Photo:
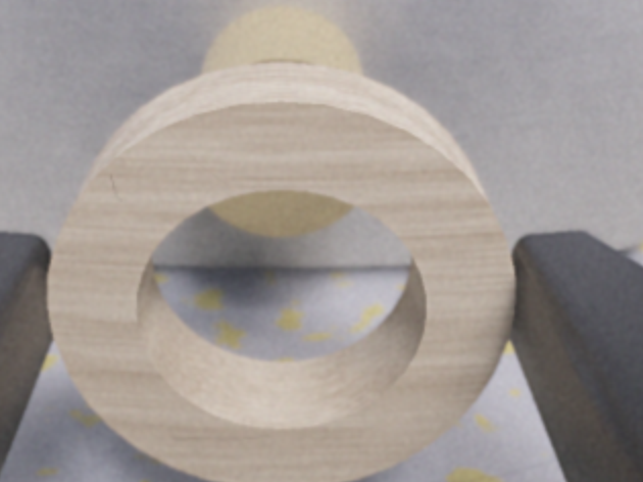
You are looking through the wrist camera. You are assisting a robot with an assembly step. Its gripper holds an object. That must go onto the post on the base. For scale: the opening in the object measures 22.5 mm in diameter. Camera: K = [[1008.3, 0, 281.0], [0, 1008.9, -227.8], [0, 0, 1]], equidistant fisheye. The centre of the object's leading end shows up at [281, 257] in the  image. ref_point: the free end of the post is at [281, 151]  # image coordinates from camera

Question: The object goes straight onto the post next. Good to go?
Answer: Yes. It's lined up and straight, so push it straight on.
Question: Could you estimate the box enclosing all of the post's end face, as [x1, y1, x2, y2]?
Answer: [184, 59, 379, 236]
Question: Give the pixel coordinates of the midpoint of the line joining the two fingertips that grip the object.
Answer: [281, 294]
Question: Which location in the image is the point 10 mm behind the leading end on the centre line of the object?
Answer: [281, 314]
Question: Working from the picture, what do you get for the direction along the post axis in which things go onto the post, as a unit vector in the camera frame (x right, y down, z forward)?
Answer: [0.00, 0.00, 1.00]
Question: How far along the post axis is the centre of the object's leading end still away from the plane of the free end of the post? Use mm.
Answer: 26.8 mm
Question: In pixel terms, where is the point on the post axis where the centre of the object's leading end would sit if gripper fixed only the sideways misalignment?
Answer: [281, 259]
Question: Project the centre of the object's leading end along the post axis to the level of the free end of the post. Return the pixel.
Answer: [281, 148]
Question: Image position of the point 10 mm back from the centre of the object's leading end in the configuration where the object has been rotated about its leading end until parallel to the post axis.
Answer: [281, 314]
